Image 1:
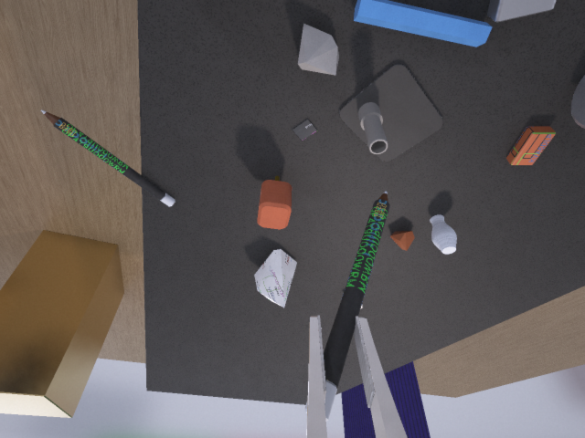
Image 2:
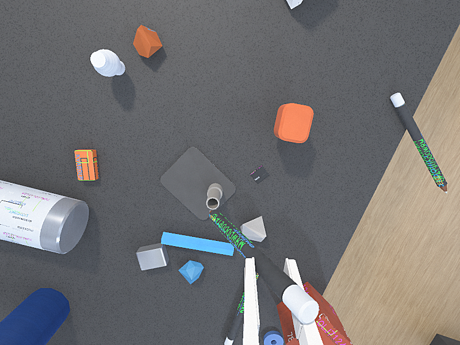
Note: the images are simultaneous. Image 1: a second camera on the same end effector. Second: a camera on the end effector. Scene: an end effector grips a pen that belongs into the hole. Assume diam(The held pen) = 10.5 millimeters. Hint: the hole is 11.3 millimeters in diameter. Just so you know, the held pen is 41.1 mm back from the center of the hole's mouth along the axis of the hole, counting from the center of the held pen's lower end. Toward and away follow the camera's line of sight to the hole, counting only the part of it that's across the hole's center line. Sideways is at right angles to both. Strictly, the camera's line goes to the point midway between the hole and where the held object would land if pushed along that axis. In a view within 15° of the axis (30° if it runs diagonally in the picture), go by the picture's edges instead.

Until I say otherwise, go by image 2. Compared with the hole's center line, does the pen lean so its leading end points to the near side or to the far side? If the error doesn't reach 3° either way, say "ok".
Far side
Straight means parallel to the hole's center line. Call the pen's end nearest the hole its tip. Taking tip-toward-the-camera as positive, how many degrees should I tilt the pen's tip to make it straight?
7 degrees
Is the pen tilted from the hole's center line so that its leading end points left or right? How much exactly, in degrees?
Left, 21°
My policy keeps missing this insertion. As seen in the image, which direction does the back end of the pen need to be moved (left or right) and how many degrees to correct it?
Left, 21 degrees
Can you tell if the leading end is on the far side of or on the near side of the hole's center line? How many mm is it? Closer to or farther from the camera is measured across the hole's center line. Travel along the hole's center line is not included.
Near side, 7 mm
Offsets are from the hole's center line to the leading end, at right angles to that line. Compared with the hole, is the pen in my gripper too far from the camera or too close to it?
It's too close to the camera.
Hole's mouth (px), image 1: [378, 147]
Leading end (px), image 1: [386, 191]
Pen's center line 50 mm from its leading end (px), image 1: [368, 247]
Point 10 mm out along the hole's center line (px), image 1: [381, 155]
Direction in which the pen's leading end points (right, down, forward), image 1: [0.39, -0.72, 0.58]
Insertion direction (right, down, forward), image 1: [0.02, -0.76, 0.65]
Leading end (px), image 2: [210, 211]
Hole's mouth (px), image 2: [212, 203]
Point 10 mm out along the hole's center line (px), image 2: [212, 206]
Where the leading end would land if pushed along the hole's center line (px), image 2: [213, 197]
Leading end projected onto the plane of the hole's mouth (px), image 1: [376, 154]
